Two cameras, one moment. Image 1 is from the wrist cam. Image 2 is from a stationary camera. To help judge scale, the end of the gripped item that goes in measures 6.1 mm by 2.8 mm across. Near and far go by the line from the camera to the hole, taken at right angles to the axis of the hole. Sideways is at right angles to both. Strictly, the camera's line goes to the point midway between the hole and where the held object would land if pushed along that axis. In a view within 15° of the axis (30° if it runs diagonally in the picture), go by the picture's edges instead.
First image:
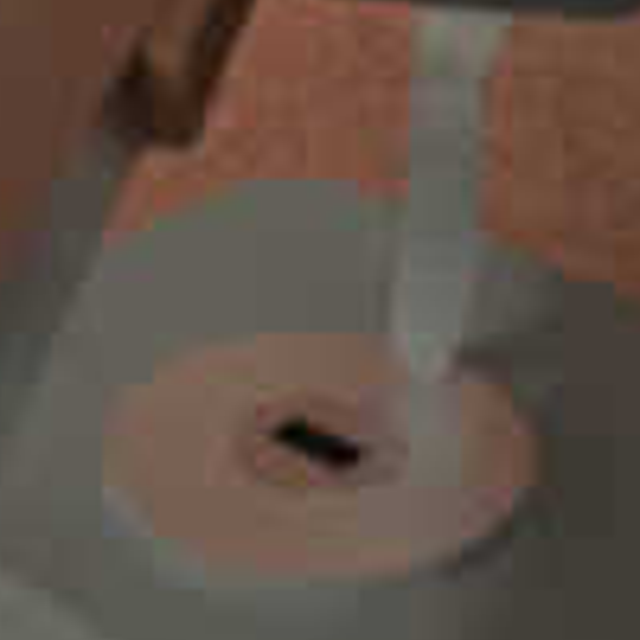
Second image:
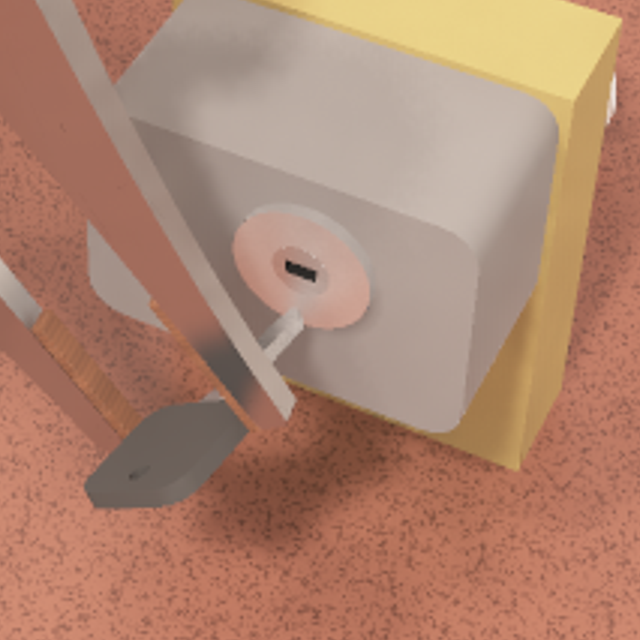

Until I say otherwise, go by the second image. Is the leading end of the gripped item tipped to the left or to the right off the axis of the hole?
right

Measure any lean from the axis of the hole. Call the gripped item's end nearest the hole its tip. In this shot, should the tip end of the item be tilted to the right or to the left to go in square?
It should be tilted to the left.

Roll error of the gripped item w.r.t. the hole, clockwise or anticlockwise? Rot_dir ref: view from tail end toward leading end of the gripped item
anticlockwise

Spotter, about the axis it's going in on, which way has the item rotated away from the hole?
Counterclockwise

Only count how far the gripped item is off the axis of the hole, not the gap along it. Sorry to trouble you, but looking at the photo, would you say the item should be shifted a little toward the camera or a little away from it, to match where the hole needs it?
toward

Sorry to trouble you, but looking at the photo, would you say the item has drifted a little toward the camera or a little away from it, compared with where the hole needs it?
away
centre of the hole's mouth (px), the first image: (319, 444)
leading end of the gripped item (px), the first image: (429, 370)
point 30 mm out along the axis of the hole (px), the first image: (323, 39)
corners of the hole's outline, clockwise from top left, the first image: (266, 436), (298, 416), (372, 452), (341, 474)
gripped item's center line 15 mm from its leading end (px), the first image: (448, 200)
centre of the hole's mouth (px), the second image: (300, 271)
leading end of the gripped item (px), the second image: (296, 314)
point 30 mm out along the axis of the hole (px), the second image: (229, 377)
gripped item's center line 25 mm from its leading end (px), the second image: (226, 391)
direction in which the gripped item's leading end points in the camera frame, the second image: [0.55, -0.51, 0.66]
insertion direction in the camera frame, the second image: [0.46, -0.59, 0.66]
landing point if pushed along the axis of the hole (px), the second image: (297, 313)
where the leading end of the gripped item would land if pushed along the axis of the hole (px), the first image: (428, 374)

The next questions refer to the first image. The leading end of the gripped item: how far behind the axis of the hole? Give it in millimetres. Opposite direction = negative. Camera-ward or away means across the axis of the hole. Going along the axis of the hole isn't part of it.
9

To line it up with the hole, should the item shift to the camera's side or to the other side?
the camera's side
